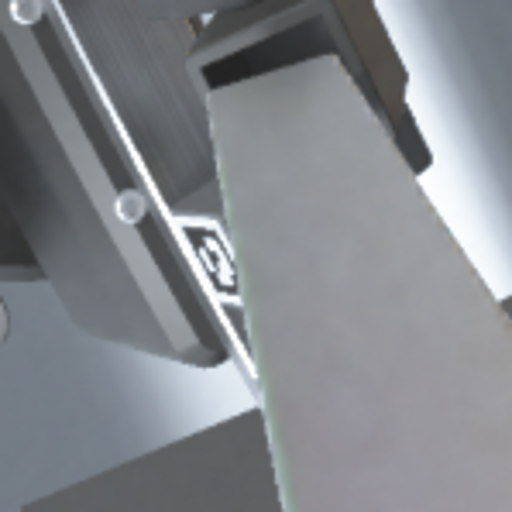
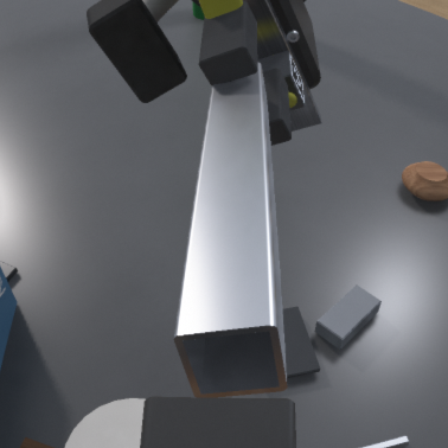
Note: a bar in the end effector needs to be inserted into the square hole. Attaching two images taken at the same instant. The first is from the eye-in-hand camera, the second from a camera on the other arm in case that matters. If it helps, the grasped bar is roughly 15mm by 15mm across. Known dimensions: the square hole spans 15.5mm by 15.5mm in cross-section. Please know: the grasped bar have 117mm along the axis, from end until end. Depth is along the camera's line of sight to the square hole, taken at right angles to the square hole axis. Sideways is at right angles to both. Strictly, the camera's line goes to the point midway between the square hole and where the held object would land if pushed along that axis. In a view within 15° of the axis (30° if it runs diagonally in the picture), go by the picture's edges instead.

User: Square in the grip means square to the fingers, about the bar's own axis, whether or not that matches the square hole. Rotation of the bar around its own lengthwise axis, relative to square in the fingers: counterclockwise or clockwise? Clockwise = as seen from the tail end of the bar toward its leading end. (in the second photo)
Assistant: counterclockwise
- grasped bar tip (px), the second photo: (233, 364)
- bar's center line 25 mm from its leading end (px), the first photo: (314, 199)

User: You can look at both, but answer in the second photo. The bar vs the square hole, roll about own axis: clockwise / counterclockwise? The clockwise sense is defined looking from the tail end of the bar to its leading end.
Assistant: clockwise

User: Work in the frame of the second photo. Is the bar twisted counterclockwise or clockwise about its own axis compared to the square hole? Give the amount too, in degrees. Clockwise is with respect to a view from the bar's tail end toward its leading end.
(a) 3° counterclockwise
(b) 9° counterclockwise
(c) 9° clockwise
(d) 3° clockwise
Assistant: c
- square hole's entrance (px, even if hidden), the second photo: (221, 424)
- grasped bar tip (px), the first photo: (290, 138)

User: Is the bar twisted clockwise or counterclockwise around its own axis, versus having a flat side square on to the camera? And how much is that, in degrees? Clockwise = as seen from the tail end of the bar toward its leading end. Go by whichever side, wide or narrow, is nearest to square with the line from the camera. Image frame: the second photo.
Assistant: clockwise, 11°

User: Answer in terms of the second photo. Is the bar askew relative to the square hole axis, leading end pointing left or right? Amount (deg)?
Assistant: 0°

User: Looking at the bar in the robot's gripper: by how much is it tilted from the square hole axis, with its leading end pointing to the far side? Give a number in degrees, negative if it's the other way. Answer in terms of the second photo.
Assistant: -13

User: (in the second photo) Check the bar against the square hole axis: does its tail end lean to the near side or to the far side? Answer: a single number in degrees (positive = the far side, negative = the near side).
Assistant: +13
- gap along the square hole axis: 9.9 mm
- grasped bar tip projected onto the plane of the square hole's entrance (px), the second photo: (231, 426)
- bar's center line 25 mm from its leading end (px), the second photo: (236, 261)
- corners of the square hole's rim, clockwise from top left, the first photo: (198, 67), (321, 12), (380, 134), (259, 186)
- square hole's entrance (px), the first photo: (289, 101)
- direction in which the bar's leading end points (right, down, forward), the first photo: [-0.27, -0.19, 0.94]

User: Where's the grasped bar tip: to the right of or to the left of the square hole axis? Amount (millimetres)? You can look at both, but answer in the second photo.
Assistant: right, 1.4 mm

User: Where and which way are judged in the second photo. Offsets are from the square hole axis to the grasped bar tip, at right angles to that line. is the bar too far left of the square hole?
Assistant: no
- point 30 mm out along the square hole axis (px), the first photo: (251, 196)
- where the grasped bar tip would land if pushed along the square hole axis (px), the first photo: (301, 109)

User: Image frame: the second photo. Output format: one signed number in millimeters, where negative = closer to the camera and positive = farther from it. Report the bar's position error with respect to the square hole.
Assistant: 0.7

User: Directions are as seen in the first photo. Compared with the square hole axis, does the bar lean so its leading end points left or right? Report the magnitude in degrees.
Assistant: left, 9°

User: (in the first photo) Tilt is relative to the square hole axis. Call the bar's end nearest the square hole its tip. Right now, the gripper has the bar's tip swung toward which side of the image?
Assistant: Left
